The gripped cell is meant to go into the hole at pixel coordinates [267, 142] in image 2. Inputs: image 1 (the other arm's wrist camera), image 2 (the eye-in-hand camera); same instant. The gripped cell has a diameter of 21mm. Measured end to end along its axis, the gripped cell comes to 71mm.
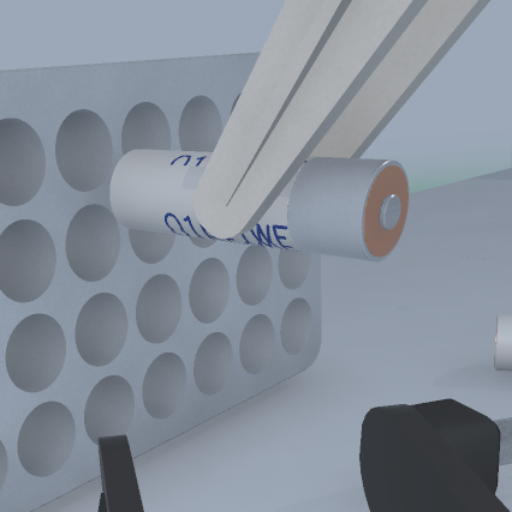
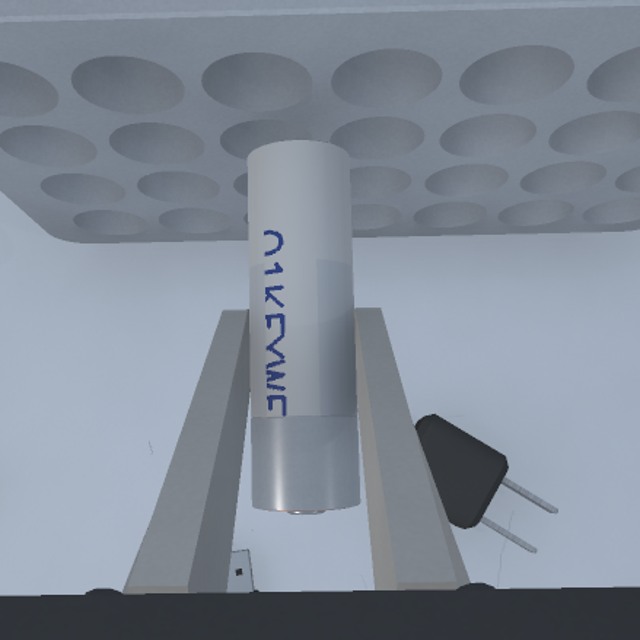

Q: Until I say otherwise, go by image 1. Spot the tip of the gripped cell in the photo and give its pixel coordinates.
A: (135, 189)

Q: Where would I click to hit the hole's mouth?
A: (93, 243)

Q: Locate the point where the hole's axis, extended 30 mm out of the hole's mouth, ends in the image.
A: (178, 248)

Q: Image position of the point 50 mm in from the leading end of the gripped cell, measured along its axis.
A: (301, 204)

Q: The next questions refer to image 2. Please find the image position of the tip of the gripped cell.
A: (298, 157)

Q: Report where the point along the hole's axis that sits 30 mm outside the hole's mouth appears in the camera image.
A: (267, 269)

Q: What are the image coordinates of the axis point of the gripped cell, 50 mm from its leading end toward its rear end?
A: (303, 401)

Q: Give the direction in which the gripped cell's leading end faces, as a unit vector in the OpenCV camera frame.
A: [-0.02, -0.99, 0.13]

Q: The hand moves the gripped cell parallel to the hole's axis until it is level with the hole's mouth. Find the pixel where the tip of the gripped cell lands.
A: (297, 111)

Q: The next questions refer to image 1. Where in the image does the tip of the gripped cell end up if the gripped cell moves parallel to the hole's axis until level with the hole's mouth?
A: (108, 189)

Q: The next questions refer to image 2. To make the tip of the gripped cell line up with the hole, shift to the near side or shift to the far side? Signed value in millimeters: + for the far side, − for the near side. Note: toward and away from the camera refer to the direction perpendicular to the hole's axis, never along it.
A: 14.0

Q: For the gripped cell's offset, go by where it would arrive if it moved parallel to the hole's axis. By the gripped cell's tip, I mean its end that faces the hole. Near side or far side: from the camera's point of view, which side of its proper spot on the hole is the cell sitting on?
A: Near side

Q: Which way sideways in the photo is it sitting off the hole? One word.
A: right

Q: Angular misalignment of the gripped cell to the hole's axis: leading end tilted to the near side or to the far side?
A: Near side

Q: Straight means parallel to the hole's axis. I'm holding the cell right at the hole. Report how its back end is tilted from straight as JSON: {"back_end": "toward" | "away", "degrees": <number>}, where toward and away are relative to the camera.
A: {"back_end": "away", "degrees": 4}

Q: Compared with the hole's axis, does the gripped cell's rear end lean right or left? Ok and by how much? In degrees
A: 0°
